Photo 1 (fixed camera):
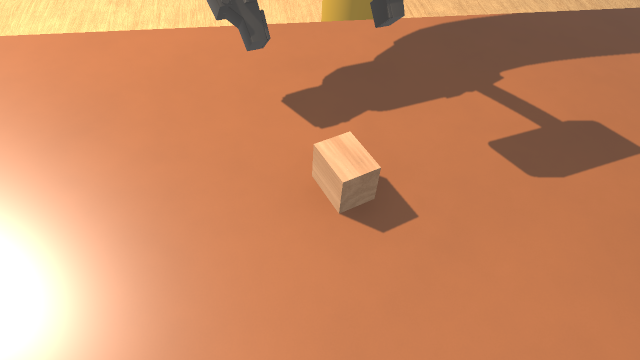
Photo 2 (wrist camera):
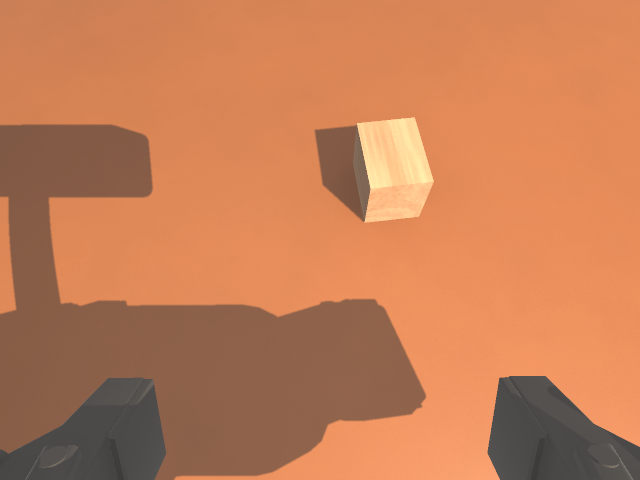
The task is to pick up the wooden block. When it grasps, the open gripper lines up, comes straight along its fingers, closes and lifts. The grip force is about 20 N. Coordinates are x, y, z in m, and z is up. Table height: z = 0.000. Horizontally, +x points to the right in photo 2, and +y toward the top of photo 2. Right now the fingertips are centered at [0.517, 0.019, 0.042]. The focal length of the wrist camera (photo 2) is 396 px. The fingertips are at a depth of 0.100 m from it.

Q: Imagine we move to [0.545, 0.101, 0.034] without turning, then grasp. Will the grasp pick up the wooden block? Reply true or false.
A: false
